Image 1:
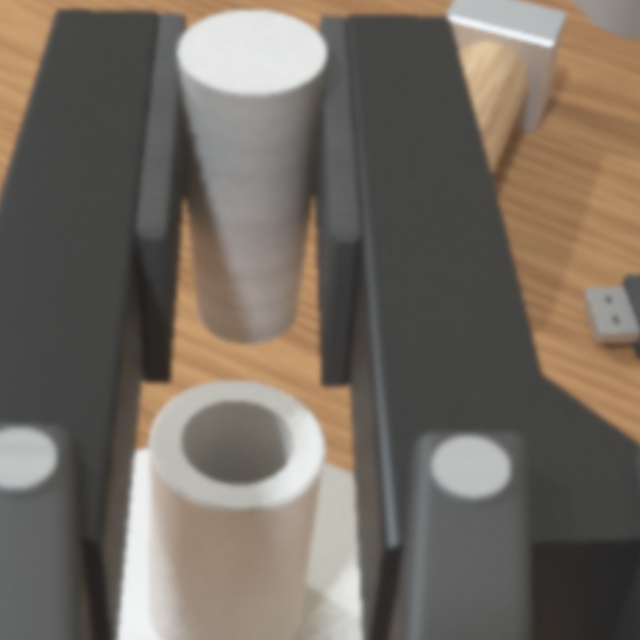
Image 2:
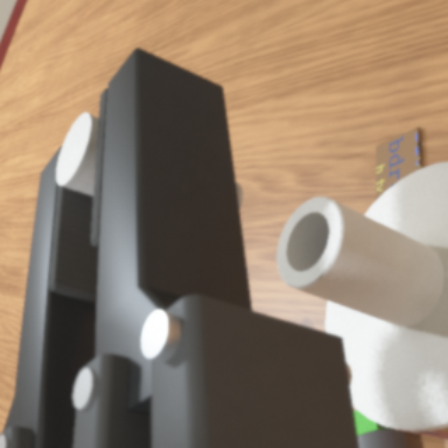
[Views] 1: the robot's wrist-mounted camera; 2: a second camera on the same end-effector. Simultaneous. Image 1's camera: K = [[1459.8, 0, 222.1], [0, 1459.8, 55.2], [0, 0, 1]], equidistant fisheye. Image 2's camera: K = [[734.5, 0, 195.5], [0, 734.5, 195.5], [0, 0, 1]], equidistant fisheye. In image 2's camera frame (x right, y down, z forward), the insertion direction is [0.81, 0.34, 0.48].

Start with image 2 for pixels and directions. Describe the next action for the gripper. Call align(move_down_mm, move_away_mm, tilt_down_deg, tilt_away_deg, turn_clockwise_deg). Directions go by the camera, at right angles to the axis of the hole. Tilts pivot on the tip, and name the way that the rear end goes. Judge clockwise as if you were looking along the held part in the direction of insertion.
align(0.0, -0.1, -2, -1, 0)
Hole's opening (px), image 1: (237, 441)
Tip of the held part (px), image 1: (247, 309)
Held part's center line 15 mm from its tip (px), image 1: (249, 187)
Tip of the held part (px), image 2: (226, 207)
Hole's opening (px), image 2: (307, 241)
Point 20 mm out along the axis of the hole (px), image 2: (223, 205)
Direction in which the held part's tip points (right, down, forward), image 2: [0.83, 0.32, 0.46]
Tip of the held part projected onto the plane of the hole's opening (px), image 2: (307, 241)
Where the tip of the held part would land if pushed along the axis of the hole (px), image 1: (237, 441)
